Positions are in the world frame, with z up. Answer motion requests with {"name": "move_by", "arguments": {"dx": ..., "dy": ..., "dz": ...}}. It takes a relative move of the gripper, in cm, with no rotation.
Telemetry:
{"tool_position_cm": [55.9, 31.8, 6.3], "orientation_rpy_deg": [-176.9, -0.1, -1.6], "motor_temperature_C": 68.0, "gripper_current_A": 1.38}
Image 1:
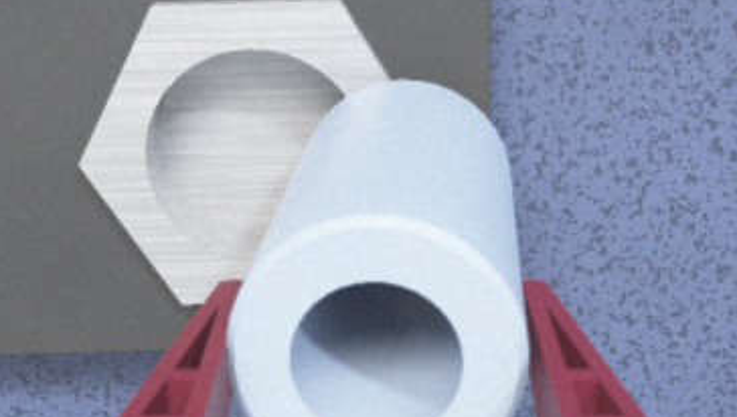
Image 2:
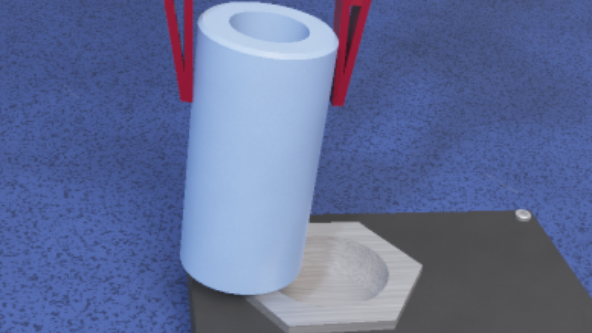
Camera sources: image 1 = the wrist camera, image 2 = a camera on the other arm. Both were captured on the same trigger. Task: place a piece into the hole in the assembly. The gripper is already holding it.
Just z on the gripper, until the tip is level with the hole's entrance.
{"name": "move_by", "arguments": {"dx": 0.0, "dy": 0.0, "dz": -0.2}}
